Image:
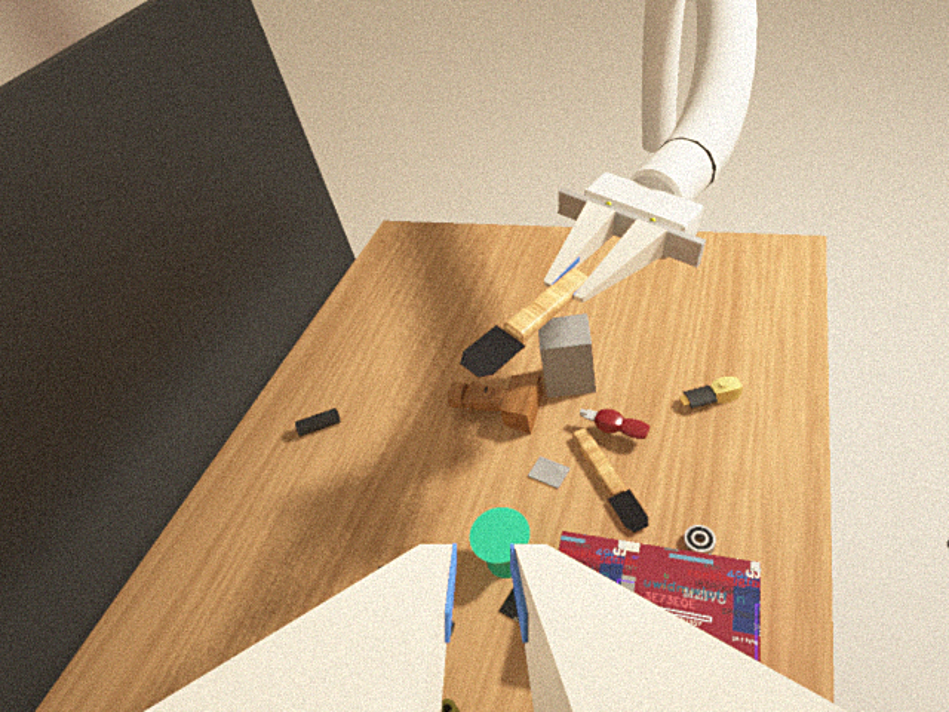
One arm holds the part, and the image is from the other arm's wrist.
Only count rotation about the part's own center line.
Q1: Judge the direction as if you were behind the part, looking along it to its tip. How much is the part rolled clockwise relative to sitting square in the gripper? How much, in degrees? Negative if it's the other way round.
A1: -11
